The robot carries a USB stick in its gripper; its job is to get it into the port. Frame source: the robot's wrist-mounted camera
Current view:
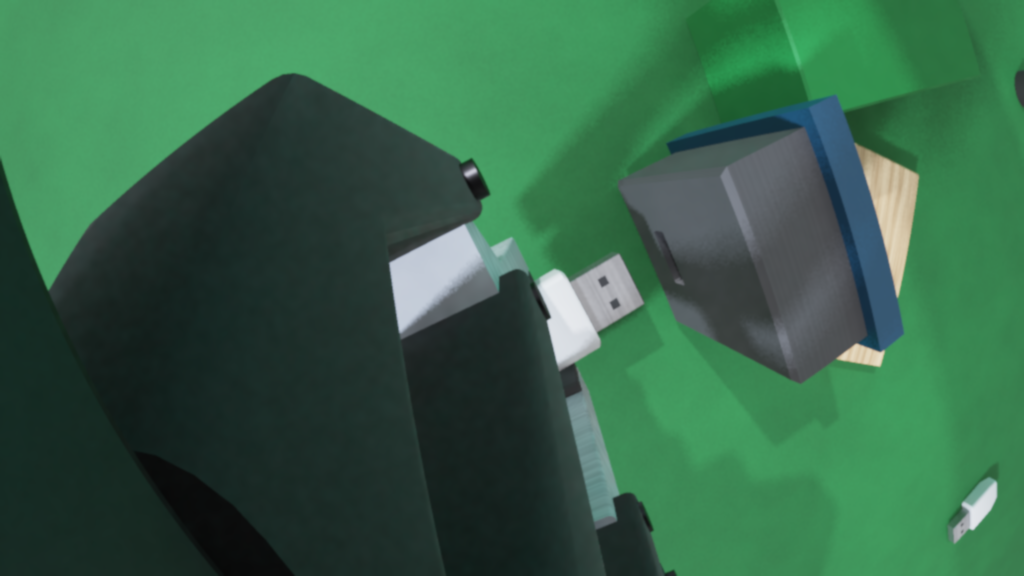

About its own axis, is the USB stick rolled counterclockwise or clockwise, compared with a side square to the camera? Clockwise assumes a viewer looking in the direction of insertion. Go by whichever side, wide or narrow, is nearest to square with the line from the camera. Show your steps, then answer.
Across its tip, its midline runs from [616, 251] to [641, 301]
Square to the camera, that would run from [614, 252] to [643, 302]
So it's rolled about 16° clockwise
Answer: Clockwise
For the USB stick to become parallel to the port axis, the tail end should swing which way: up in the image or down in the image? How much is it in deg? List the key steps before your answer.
Tip at [629, 277]
10 mm back along its center line: [588, 301]
If it were straight, that would be at [587, 299]
The difference has a component of 2.4 px down in the image
At about 4.91 px/mm, that's 2.4 / 4.91 = 0.5 mm
Its tail end leans asin(0.5 / 10) = 3° that way, so its tip points up in the image
Answer: 3 degrees up
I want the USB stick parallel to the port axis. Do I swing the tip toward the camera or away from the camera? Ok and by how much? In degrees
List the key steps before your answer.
Tip at [629, 277]
10 mm back along its center line: [588, 301]
If it were straight, that would be at [587, 299]
The difference has a component of 0.1 px away from the camera
At about 0.76 px/mm, that's 0.1 / 0.76 = 0.1 mm
Its tail end leans asin(0.1 / 10) = 1° that way, so its tip points toward the camera
Answer: 1 degree away
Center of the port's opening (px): [669, 257]
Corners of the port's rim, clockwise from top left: [653, 230], [662, 231], [685, 285], [675, 282]
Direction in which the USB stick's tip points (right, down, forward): [0.86, -0.50, 0.03]
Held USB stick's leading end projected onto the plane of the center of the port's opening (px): [669, 255]
